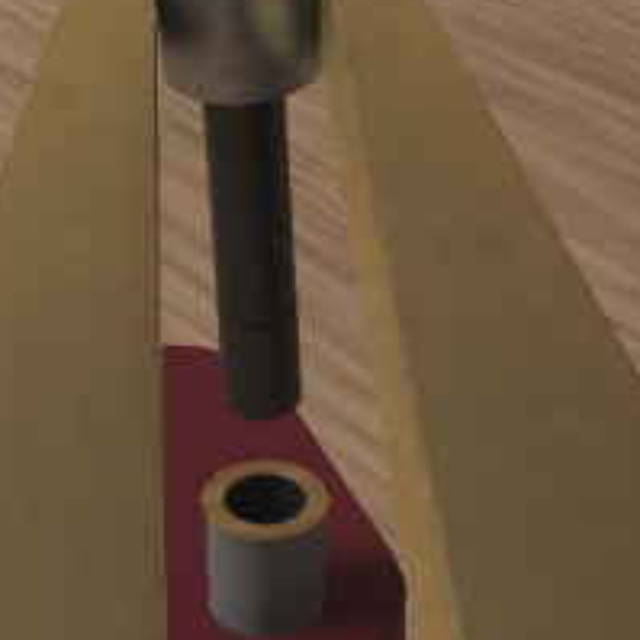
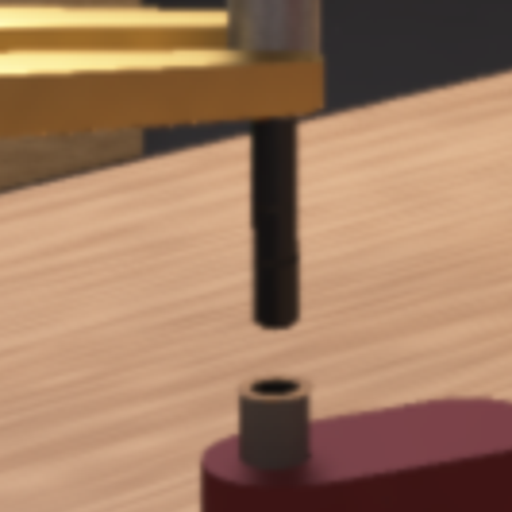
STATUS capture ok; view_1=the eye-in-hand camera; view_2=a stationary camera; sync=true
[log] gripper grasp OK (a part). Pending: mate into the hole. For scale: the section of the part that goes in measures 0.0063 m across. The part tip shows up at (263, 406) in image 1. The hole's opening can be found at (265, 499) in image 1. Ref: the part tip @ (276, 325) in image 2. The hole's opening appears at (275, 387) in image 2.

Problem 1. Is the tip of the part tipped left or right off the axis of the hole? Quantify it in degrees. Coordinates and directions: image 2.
0 degrees
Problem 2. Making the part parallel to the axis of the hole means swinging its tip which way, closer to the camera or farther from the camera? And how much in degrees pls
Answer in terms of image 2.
farther, 2 degrees
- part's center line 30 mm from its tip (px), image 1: (242, 66)
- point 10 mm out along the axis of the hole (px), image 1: (263, 393)
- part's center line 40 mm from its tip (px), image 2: (273, 34)
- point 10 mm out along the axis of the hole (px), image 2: (274, 316)
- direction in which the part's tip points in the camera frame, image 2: [-0.02, 0.99, 0.16]
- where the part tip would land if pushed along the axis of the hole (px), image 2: (276, 387)
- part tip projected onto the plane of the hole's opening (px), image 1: (264, 498)
